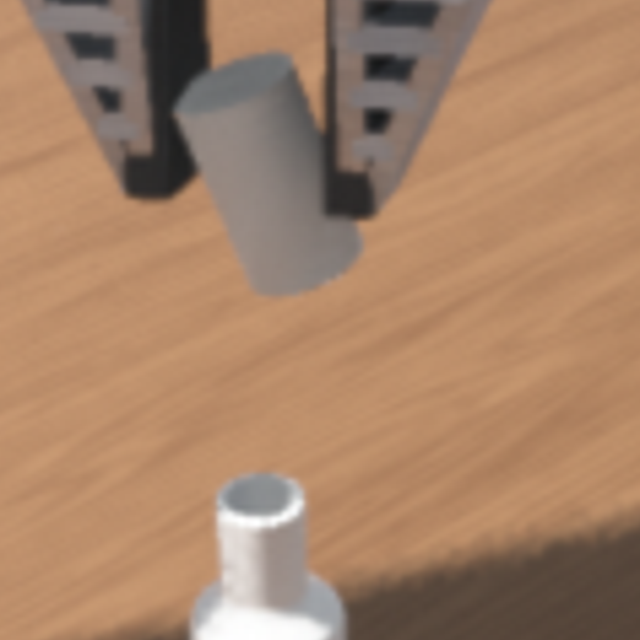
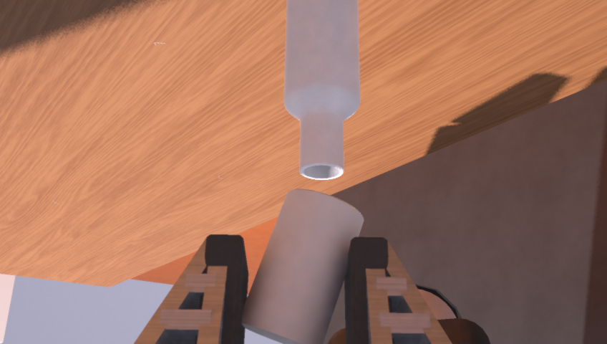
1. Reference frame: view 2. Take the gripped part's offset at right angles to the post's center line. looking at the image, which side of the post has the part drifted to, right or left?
right
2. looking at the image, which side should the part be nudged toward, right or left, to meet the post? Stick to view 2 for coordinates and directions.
left
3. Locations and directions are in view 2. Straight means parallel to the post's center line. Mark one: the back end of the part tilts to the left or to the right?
left
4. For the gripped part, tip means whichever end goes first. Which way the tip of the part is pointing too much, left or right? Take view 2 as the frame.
It points too much to the right.
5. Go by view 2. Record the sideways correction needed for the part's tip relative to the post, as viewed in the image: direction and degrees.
Left, 19°
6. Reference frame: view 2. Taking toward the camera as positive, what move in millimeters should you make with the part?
-28.6 mm
